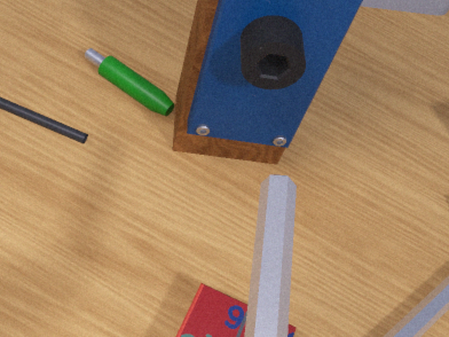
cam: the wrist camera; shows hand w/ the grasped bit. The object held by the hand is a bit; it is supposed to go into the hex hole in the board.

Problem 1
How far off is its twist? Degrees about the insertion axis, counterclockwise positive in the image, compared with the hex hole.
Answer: +16
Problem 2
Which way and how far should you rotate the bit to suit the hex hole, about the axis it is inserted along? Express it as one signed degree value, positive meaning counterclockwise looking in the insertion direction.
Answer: -16°
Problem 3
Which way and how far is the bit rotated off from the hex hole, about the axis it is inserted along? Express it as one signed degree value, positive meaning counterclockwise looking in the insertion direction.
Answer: +16°
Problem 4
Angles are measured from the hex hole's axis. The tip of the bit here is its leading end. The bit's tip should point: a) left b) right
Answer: a
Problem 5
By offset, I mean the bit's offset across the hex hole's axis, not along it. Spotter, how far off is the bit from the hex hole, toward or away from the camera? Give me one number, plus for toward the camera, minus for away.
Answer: +1 mm
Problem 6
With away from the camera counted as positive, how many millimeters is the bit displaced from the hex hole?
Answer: -1 mm
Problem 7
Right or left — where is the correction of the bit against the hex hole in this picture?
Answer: Right
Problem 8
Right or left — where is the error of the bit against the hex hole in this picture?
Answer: Left
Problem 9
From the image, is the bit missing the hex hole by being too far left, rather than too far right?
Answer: Yes
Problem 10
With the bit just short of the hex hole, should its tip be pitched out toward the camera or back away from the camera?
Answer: Out toward the camera
